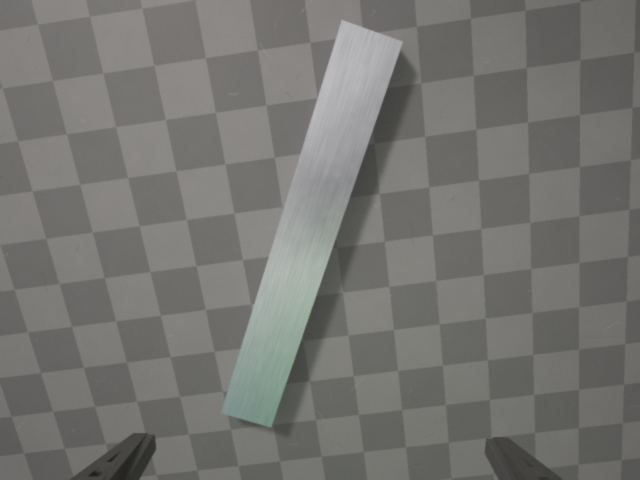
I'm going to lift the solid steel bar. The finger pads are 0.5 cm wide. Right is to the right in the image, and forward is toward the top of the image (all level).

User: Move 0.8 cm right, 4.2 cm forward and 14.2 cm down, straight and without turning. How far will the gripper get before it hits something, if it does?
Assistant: All the way

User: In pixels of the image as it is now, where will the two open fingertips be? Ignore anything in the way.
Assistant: (264, 201) and (408, 202)

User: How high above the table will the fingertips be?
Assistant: 3.2 cm

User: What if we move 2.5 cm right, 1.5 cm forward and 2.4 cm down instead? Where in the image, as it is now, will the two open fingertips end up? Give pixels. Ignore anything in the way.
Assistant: (268, 342) and (541, 345)

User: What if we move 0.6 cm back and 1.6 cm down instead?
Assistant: (179, 421) and (461, 424)

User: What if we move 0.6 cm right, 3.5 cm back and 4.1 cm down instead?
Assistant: (226, 446) and (450, 449)

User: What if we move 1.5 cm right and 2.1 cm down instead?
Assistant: (234, 391) and (507, 394)
